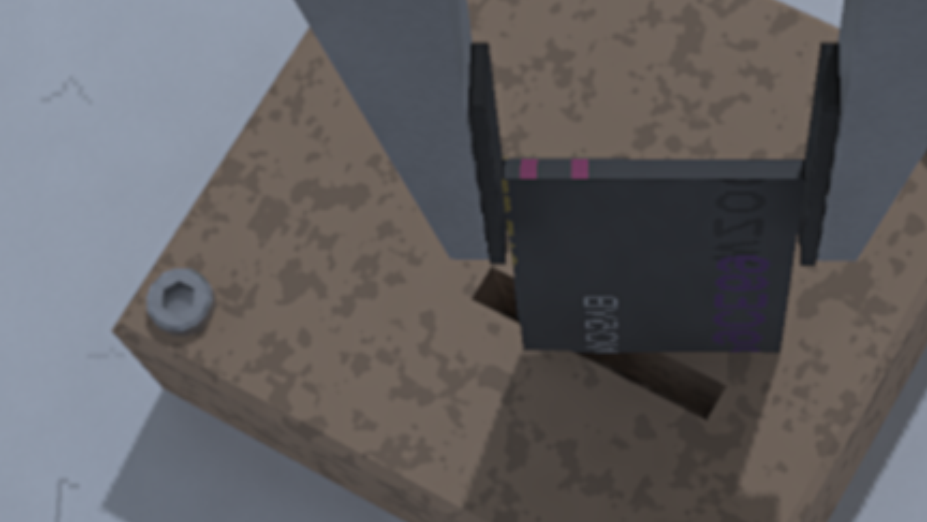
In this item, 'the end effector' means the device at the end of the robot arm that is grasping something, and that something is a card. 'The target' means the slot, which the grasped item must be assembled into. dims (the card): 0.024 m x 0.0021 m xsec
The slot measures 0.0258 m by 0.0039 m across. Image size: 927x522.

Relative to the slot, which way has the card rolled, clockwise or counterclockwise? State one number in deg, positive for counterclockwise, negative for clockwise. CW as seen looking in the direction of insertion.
29
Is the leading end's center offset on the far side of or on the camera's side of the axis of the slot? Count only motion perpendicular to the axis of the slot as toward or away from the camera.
Camera's side
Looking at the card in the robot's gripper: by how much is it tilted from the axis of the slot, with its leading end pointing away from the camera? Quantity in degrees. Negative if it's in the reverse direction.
-4
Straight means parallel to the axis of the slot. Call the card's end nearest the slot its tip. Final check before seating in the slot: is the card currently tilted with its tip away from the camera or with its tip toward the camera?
It is tilted with its tip 4° toward the camera.
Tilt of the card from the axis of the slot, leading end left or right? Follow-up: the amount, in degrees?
5° left
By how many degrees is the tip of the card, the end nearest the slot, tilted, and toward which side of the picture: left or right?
5° to the left
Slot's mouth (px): (597, 341)
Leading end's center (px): (651, 342)
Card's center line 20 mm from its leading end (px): (652, 240)
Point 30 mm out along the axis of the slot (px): (562, 213)
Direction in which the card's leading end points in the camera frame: [0.04, 0.37, 0.93]
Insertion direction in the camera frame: [0.11, 0.28, 0.95]
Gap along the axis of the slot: 0.11 cm
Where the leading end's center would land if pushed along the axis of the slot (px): (652, 346)
